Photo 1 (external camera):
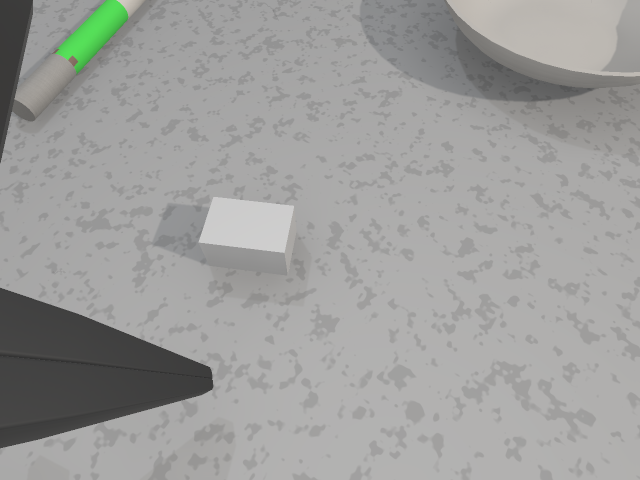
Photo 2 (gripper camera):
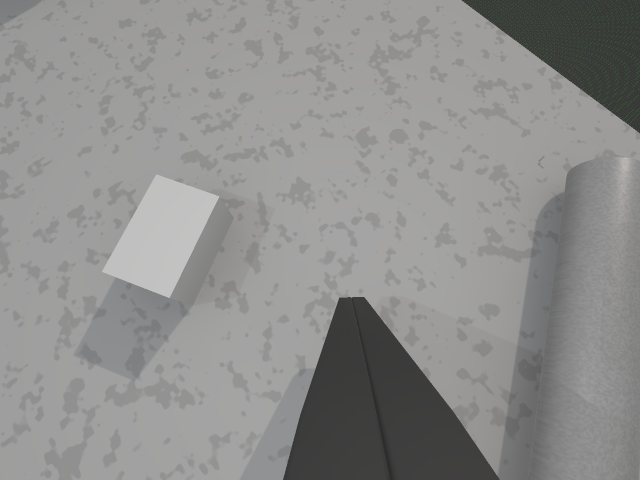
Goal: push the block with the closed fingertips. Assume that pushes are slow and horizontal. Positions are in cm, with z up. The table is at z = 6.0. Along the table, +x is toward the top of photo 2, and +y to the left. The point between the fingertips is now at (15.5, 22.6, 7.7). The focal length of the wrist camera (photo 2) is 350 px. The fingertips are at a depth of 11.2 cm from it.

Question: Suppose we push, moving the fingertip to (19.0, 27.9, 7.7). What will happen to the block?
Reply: It slides, and turns counterclockwise by about 25° (seen from above).

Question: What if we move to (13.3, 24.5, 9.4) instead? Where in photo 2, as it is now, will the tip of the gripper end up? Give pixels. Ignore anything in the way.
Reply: (286, 382)

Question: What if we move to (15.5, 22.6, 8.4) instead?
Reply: (353, 300)

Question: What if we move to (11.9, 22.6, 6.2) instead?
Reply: (350, 416)
